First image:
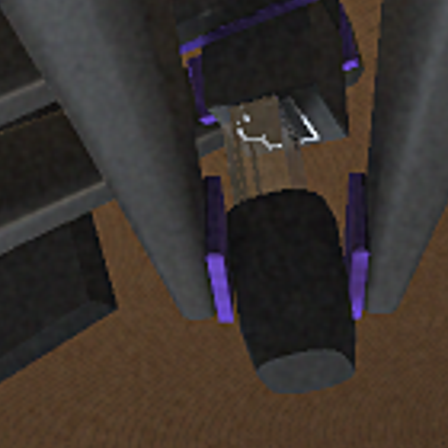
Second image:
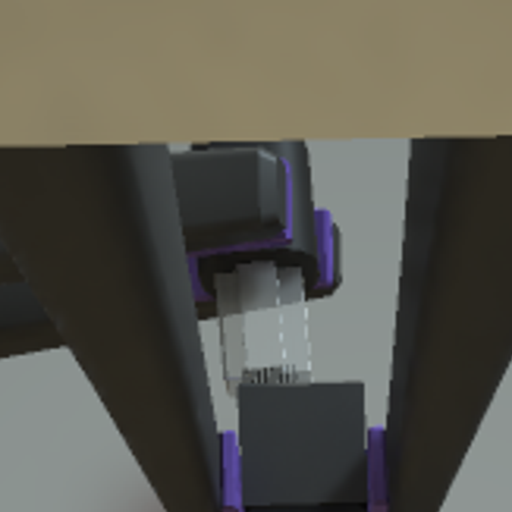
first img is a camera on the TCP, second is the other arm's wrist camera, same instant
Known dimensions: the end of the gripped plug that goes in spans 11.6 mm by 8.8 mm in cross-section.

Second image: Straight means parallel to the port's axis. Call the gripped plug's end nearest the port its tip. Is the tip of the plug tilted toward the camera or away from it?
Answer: toward
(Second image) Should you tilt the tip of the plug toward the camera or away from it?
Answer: away
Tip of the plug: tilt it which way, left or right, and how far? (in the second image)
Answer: 2.5° to the left
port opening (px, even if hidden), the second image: (300, 398)
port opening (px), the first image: (279, 123)
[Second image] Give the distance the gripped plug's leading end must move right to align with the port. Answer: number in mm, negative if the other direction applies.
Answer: 4.3
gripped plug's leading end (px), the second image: (269, 385)
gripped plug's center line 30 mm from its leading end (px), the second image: (250, 175)
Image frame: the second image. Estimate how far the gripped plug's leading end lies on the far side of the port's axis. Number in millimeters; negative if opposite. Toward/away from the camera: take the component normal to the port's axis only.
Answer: -0.7
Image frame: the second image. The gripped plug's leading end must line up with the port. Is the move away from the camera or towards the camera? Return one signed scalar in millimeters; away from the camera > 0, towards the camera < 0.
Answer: 0.7
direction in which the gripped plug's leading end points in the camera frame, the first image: [-0.17, -0.96, 0.24]
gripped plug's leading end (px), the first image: (264, 121)
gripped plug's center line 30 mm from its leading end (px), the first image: (297, 320)
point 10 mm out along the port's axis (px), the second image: (297, 324)
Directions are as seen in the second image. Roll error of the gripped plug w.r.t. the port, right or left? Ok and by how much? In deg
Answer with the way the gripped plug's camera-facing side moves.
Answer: left, 2.8 degrees
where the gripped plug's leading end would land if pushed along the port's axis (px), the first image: (264, 111)
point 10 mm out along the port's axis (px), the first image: (284, 189)
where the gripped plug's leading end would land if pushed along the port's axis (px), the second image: (269, 397)
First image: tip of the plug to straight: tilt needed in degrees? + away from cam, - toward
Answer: -4.2°
